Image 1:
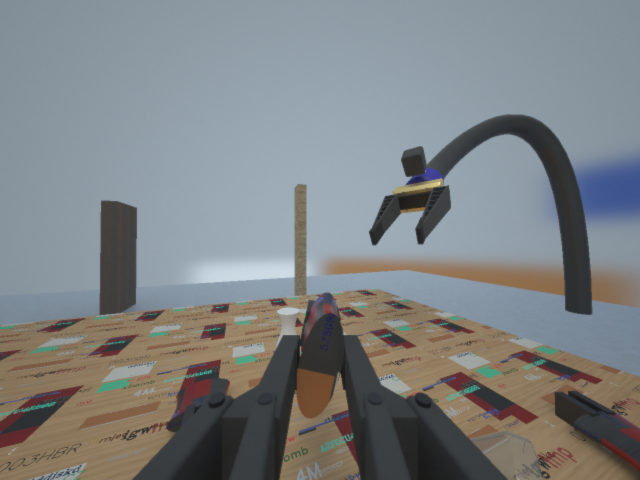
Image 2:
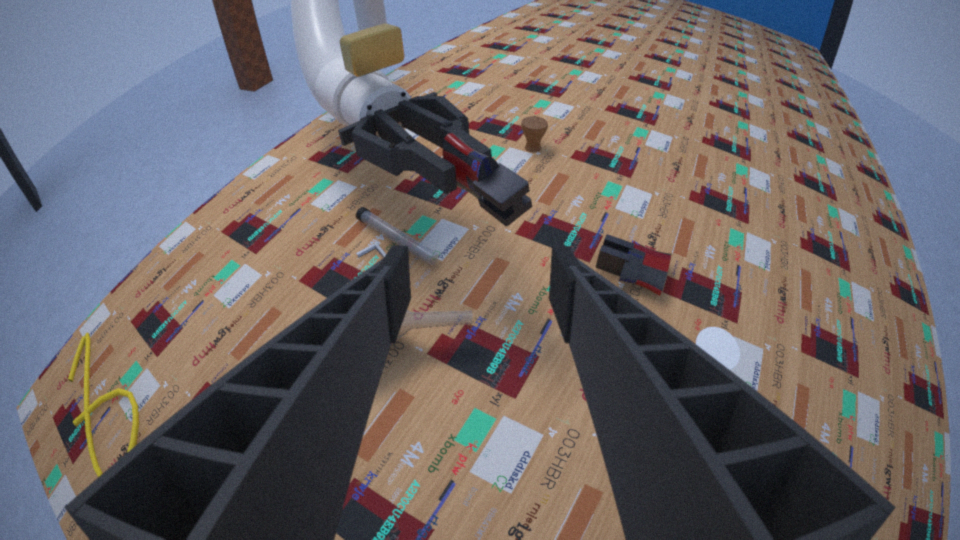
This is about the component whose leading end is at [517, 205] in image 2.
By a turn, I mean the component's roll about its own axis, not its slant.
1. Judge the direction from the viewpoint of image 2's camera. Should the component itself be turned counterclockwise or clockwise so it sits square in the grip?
Clockwise
